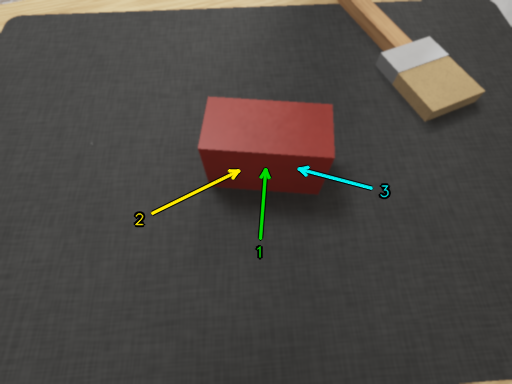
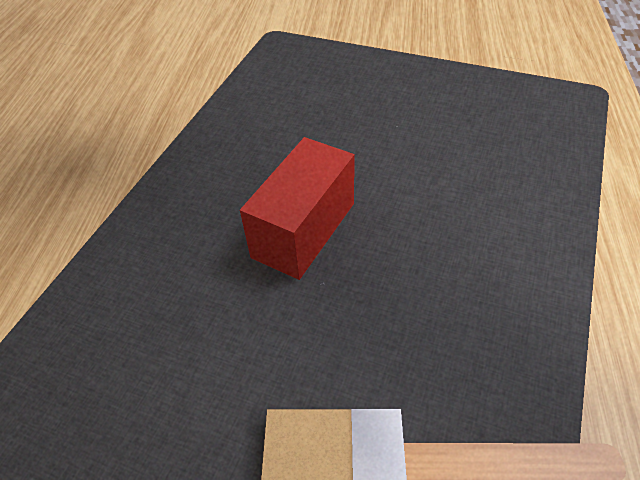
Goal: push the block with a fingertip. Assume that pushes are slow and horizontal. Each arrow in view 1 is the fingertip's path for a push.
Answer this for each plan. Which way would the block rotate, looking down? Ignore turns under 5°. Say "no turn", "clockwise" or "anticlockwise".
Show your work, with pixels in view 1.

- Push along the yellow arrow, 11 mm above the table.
Center of mass: (266, 148)
Path: (152, 213) to (238, 170)
Looking along the push, its line passes 1 mm left of the center of mass.
The fingertip meets that side 55° from head-on, so it slides along it, and the force ends up left of the center of mass.
That turns it clockwise.
Answer: clockwise
